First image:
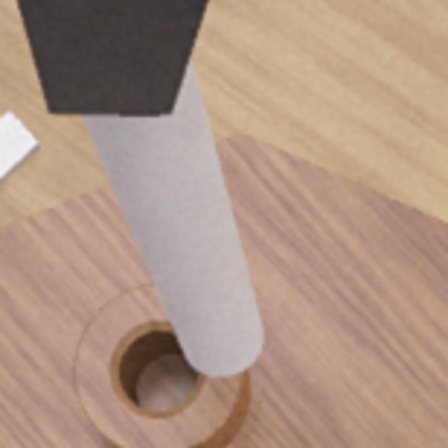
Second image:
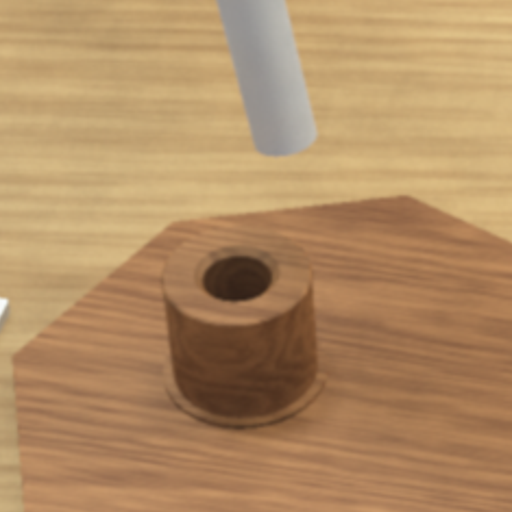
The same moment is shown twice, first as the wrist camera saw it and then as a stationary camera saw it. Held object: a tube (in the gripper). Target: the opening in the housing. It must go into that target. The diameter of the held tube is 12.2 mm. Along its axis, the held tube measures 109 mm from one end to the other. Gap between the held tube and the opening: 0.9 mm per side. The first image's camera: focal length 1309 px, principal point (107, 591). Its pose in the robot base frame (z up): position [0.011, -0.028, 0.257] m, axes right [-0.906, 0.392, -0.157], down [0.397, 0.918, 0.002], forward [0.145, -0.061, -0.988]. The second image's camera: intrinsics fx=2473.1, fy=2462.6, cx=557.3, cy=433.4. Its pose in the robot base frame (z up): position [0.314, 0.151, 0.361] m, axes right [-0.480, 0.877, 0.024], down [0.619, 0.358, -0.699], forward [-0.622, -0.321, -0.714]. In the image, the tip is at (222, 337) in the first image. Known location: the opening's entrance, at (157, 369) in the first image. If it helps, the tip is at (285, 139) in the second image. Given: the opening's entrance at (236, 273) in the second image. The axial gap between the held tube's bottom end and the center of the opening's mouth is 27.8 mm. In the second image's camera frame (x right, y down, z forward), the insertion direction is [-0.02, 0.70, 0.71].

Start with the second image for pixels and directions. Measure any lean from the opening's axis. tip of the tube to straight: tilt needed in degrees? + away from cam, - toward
+7.9°

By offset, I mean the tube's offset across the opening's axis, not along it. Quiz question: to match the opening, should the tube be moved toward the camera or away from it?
Toward it

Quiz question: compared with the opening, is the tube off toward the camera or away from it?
Away from it

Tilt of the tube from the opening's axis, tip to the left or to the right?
right

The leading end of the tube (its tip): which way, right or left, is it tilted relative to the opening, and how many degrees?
Right, 8.6°
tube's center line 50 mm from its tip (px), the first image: (165, 171)
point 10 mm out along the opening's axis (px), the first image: (150, 359)
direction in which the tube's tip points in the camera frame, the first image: [0.22, 0.19, 0.96]
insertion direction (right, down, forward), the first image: [0.16, 0.00, 0.99]
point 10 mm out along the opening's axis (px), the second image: (233, 235)
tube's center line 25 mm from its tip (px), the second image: (257, 25)
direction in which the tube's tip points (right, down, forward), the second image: [0.14, 0.77, 0.62]
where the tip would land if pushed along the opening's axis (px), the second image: (293, 248)
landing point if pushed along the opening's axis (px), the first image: (234, 368)
